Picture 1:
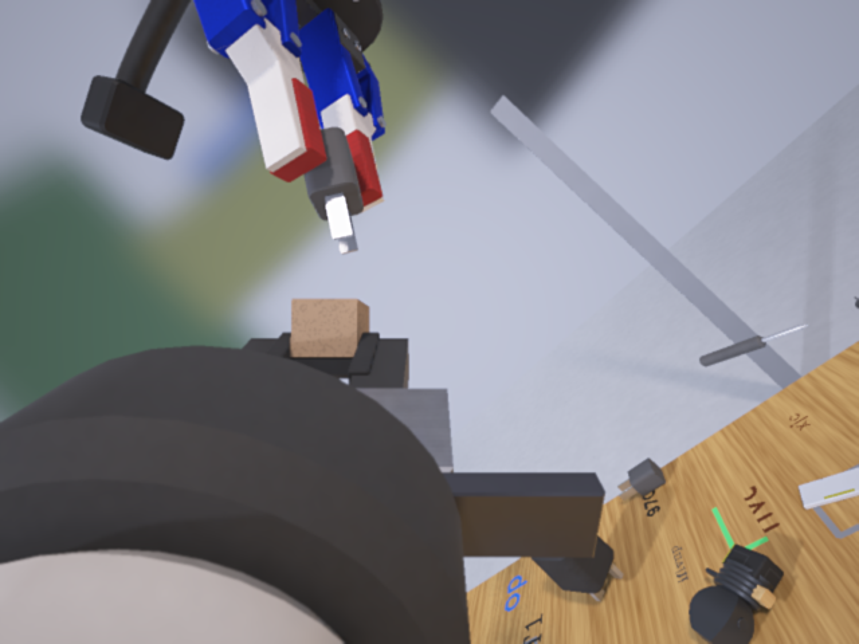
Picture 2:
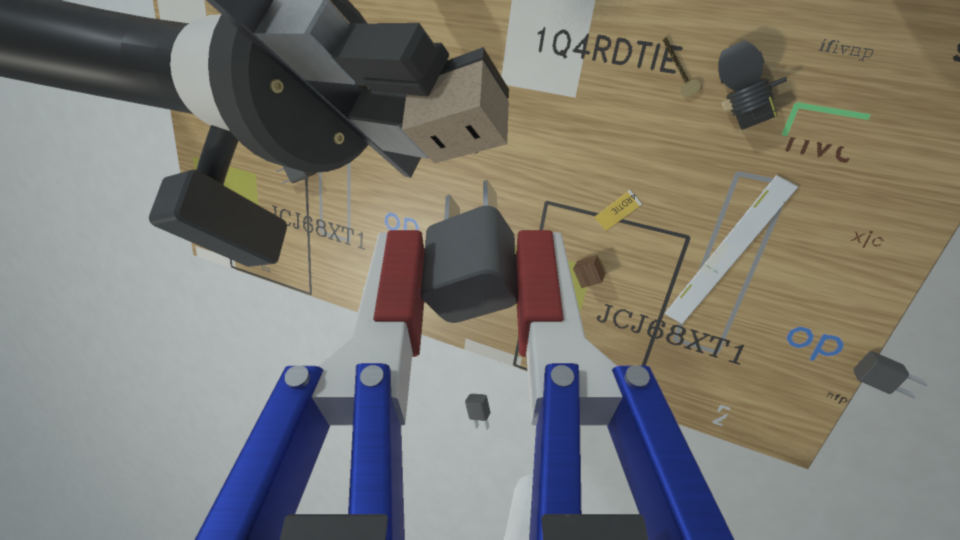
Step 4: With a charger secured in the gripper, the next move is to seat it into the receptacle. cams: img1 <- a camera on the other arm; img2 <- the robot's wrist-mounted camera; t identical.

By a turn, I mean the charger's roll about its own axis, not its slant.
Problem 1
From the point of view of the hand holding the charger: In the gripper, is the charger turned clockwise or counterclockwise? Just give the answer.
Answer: Counterclockwise

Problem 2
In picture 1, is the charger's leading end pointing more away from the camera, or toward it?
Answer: Toward

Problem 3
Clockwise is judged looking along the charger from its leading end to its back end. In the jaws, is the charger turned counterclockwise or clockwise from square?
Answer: Clockwise
